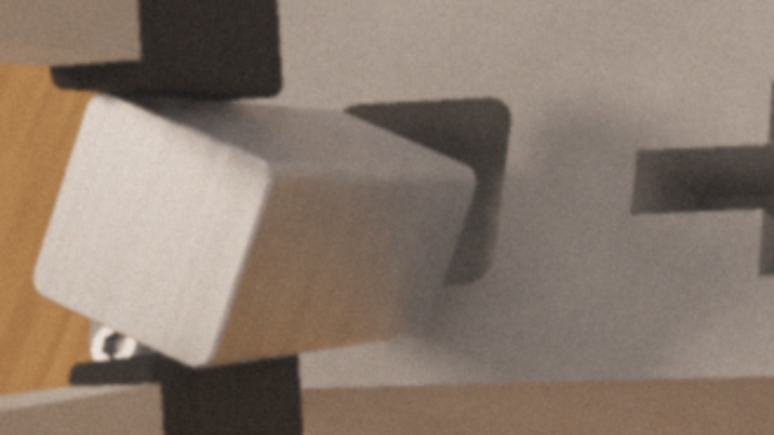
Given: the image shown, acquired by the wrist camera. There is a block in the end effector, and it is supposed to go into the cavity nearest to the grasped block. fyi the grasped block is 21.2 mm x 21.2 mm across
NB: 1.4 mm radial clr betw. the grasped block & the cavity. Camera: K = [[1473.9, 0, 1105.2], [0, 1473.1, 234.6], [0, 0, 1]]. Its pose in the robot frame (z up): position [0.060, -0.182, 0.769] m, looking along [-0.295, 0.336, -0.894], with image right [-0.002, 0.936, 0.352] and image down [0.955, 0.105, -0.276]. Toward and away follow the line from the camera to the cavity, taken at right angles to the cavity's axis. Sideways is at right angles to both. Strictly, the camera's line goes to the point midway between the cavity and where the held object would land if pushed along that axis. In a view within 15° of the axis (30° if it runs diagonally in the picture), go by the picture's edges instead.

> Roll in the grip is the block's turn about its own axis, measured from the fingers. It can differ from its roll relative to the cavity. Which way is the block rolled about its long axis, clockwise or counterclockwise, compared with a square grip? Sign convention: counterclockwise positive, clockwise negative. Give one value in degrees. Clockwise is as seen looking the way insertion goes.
-25
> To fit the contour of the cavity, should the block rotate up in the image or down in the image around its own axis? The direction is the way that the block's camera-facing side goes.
up
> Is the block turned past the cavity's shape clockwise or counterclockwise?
clockwise
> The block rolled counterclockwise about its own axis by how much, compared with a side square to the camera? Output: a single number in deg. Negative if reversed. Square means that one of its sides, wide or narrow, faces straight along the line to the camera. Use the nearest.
-23
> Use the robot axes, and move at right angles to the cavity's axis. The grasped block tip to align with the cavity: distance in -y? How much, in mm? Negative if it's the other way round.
0.1
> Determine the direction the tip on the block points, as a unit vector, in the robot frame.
[-0.32, 0.50, -0.81]
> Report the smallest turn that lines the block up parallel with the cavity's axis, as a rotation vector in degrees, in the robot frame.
[-3, -16, -9]
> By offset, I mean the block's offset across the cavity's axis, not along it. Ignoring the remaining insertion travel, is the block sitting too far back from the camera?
No.
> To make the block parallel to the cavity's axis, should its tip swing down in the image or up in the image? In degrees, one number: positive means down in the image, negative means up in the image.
18
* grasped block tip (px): (375, 223)
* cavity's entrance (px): (410, 192)
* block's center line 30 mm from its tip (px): (166, 228)
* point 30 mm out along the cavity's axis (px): (238, 97)
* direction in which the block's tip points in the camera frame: [0.18, -0.03, 0.98]
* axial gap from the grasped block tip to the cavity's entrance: 5.7 mm
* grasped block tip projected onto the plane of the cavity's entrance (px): (404, 237)
